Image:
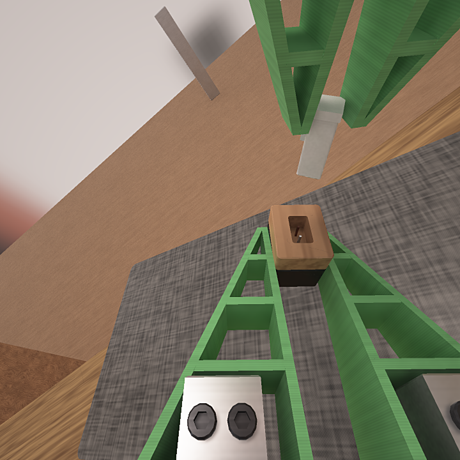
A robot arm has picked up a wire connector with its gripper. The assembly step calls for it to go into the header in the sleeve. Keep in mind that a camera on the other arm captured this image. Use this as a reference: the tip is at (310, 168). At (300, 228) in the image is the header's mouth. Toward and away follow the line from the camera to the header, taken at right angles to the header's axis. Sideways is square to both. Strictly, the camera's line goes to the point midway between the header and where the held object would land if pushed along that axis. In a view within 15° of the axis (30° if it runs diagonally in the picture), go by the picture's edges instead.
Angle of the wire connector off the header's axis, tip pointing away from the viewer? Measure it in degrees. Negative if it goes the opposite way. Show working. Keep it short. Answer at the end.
Tip at (310, 168)
10 mm back along its center line: (320, 134)
If it were straight, that would be at (320, 137)
The difference has a component of 3.7 px away from the viewer
At about 2.19 px/mm, that's 3.7 / 2.19 = 1.7 mm
Its rear end leans asin(1.7 / 10) = 10° that way, so its tip points toward the viewer
Answer: -10
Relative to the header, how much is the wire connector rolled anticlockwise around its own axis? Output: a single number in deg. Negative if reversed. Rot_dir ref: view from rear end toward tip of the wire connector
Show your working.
Across its tip, its midline runs from (299, 165) to (322, 170)
Matched to the header, that would run from (299, 167) to (322, 168)
So it's rolled about 22° clockwise
Answer: -22
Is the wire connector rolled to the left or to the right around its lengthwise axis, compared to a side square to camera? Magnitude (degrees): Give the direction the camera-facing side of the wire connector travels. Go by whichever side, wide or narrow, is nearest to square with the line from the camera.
left, 1°
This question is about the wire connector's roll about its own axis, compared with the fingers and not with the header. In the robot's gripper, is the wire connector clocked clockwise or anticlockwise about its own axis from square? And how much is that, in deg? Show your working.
Across its tip, its midline runs from (299, 165) to (322, 170)
Square in the fingers, that would run from (300, 168) to (321, 167)
So it's rolled about 31° clockwise
Answer: clockwise, 31°
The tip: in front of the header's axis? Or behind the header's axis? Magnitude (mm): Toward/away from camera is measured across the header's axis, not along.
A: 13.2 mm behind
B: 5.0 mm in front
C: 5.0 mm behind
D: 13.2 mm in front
C
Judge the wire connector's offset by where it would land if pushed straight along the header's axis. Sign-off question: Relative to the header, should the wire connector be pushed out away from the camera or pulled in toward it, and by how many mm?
In toward the camera, 5.0 mm
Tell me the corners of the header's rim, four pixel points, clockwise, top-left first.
(287, 216), (307, 215), (314, 242), (292, 243)
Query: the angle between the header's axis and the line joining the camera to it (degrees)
39°
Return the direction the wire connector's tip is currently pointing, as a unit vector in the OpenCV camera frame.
[-0.03, 0.72, 0.69]
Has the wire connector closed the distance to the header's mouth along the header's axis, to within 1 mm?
no
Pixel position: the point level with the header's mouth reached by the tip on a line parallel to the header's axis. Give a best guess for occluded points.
(296, 216)
